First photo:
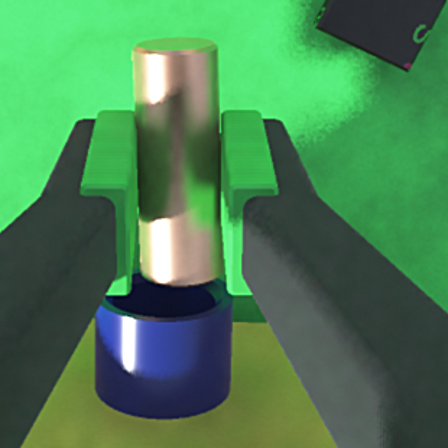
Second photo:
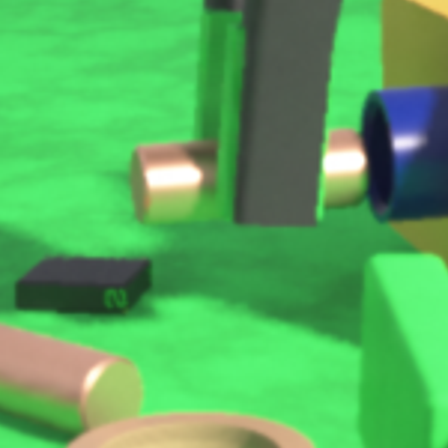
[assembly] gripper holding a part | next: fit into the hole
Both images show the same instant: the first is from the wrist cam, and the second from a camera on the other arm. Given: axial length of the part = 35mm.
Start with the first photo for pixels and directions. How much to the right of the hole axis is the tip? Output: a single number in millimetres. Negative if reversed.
3
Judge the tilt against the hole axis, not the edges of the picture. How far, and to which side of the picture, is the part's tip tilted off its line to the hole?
2.6° to the right
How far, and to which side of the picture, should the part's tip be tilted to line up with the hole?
2.6° to the left
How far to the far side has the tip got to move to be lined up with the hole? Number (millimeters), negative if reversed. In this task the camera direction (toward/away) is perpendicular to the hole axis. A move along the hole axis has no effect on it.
-2
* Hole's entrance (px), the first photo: [164, 292]
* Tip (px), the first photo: [182, 273]
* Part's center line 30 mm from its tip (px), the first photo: [176, 76]
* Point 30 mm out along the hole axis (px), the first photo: [166, 94]
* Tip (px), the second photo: [357, 167]
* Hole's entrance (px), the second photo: [376, 156]
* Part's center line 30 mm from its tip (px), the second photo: [167, 183]
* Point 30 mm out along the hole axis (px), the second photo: [184, 171]
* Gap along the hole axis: 2 mm
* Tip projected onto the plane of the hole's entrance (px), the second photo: [372, 166]
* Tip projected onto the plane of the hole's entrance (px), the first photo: [181, 287]
